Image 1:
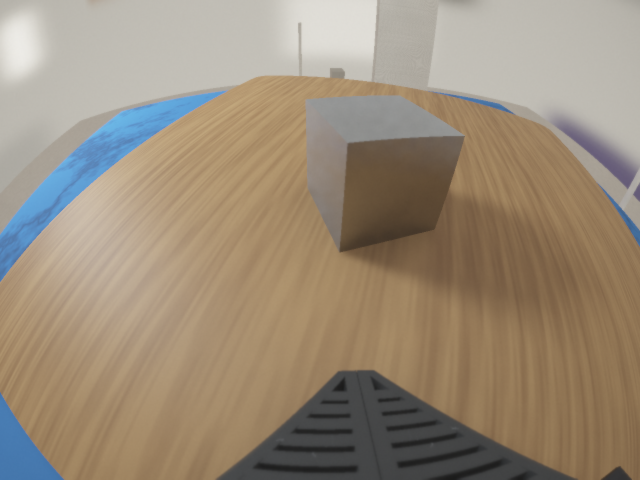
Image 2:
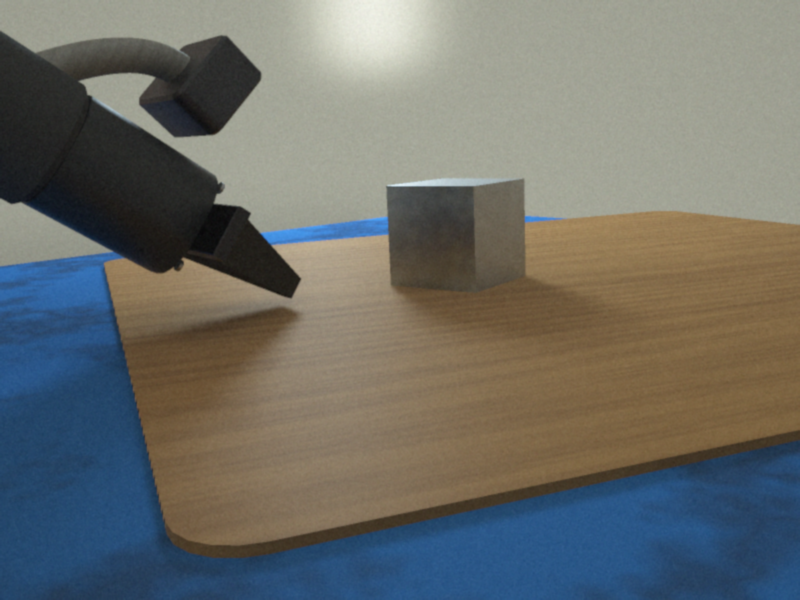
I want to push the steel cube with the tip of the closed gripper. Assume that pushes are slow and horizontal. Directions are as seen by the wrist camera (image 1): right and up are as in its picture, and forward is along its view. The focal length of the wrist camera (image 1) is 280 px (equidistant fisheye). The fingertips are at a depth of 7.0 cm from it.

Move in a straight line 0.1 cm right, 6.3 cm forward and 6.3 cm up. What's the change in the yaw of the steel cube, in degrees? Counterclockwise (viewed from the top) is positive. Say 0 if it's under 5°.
-32

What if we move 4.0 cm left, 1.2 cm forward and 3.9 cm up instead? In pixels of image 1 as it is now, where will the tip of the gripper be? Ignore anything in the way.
(221, 244)

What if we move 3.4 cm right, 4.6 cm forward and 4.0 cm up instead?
(420, 239)
